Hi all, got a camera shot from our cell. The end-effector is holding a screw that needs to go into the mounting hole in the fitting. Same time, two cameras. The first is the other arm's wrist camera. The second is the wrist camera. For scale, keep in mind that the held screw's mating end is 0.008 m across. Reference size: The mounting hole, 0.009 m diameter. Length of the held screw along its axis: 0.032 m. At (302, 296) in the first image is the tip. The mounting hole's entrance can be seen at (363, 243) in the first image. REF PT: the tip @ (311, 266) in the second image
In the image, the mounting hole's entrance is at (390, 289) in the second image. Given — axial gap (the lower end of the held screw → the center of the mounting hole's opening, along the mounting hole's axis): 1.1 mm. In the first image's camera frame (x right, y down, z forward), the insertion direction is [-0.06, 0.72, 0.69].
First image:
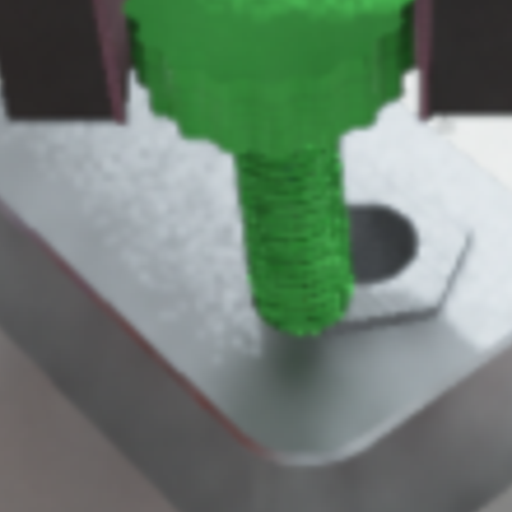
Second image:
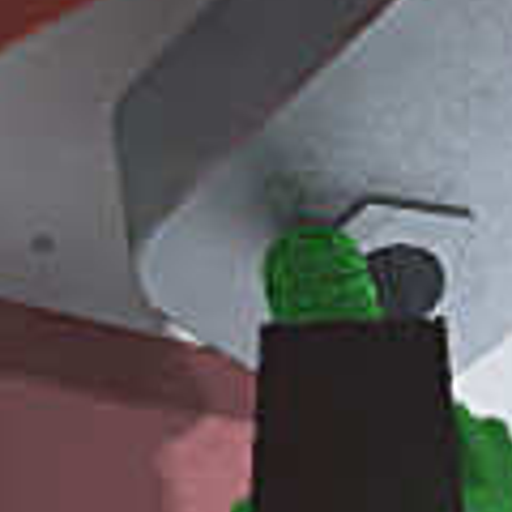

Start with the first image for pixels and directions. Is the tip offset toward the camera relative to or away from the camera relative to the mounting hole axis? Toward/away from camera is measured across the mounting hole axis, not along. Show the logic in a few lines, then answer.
The first image: tip at (302, 296), mounting hole at (363, 243)
The second image: tip at (311, 266), mounting hole at (390, 289)
Let g be the gap along the axis, d the offset away from the first image's camera, and s the offset to the right in the first image
s ≈ -4.9 mm
In the first image it looks -3.9 mm out along the axis: 0.67 g + 0.75 d + 0.02 s = -3.9
In the second image it looks -5.0 mm across the axis (right is positive): 0.98 d - 0.2 s = -5.0
Solving: g = 1.2 mm, d = -6.1 mm
=> Toward
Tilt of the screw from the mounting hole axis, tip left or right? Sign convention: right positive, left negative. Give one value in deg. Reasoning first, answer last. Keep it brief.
Tip at (302, 296)
20 mm back along its center line: (283, 112)
If it were straight, that would be at (289, 111)
The difference has a component of 6.5 px left
At about 14.47 px/mm, that's 6.5 / 14.47 = 0.4 mm
Its back end leans asin(0.4 / 20) = 1° that way, so its tip points right
=> 1
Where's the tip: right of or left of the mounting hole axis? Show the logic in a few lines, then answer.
Tip at (302, 296), mounting hole at (363, 243)
Gap along the axis ≈ 1.1 mm
Pushed straight in, it lands at (302, 306)
Its miss has a component of 63.5 px left
Scale that way ≈ 12.97 px/mm
Offset = 63.5 / 12.97 = 4.9 mm
=> Left
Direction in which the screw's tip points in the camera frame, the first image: [-0.04, 0.72, 0.70]
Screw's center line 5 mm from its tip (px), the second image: (323, 306)
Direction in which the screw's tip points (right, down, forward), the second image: [-0.19, -0.66, 0.73]
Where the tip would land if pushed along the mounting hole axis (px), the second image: (308, 256)
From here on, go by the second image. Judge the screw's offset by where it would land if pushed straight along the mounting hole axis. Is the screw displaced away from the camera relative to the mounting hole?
No
